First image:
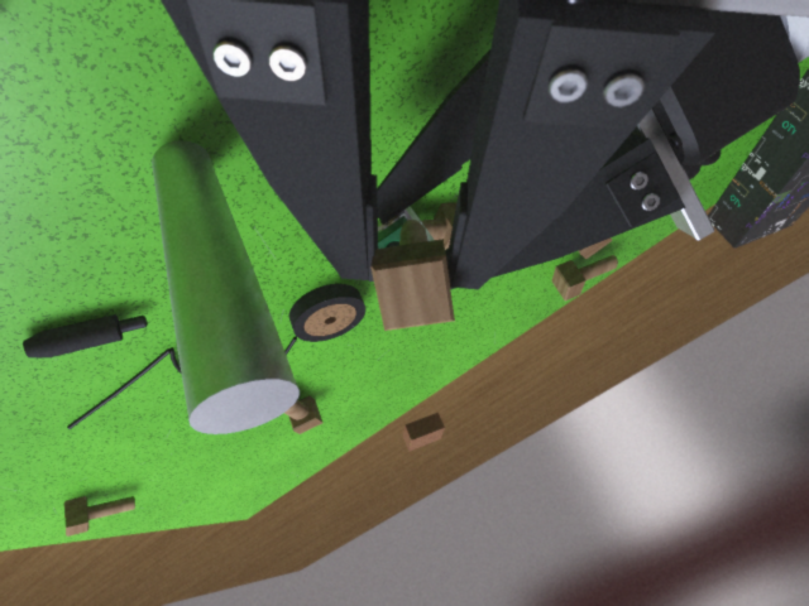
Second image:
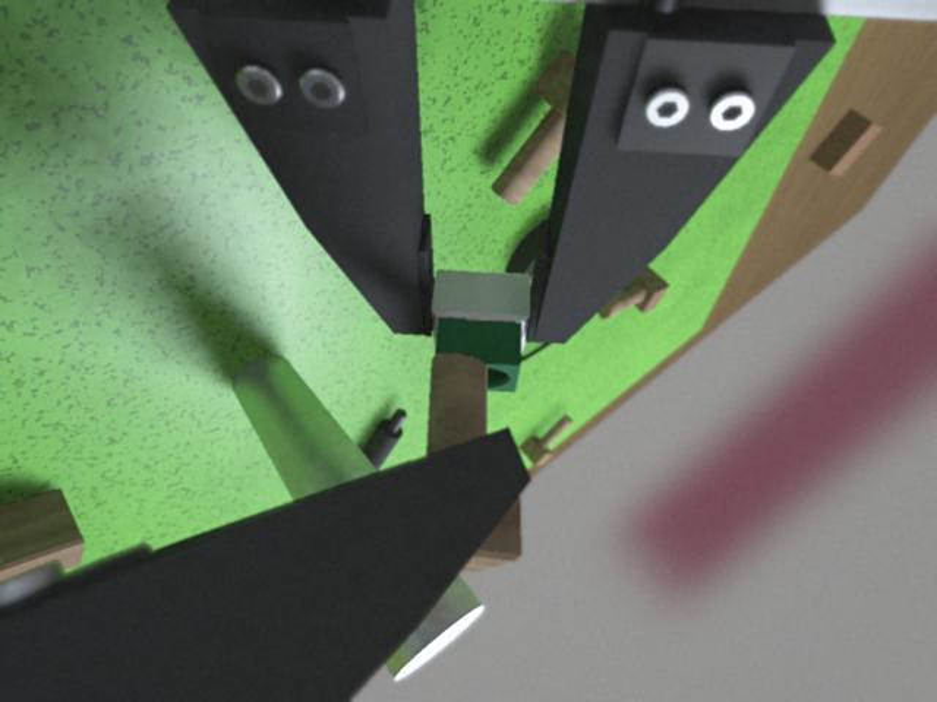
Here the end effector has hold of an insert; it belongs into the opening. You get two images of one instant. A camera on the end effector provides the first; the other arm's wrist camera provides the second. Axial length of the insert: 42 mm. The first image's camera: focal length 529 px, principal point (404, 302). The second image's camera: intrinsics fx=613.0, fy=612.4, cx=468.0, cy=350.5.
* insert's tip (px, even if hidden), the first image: (413, 238)
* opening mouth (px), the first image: (401, 260)
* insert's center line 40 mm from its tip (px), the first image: (413, 292)
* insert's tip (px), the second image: (459, 362)
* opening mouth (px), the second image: (476, 377)
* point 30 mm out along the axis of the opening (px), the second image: (468, 508)
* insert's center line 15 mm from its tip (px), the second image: (457, 427)
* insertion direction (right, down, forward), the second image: [0.06, -0.87, 0.48]
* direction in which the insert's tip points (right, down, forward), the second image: [0.02, -0.88, 0.48]
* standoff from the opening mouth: 0.4 mm
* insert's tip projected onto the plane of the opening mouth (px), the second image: (459, 360)
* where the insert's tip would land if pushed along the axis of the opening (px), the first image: (413, 238)
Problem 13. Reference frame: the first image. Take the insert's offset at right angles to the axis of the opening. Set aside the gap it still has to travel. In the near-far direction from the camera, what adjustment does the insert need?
Move it farther from the camera.
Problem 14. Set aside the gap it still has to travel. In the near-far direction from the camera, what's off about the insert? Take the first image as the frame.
It's too near the camera.
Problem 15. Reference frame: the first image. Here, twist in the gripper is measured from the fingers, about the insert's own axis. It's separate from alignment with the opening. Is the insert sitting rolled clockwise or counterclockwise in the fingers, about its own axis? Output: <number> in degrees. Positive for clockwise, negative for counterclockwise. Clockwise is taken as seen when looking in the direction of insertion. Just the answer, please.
-14
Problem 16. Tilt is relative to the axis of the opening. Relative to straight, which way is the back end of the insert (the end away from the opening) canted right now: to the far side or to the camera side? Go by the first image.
Far side
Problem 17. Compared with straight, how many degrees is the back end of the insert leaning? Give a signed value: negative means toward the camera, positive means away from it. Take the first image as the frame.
+2°
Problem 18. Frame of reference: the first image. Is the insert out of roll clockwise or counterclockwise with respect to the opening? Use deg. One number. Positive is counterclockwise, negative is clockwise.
-26
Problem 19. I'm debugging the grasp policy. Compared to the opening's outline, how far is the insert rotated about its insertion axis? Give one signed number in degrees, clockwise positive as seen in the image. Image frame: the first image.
26°
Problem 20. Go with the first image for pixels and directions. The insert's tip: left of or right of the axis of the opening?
right
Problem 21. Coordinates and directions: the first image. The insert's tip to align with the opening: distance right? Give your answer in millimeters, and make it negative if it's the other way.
-3.3
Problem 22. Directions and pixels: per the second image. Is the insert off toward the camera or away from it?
toward
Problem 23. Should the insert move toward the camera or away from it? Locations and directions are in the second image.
away
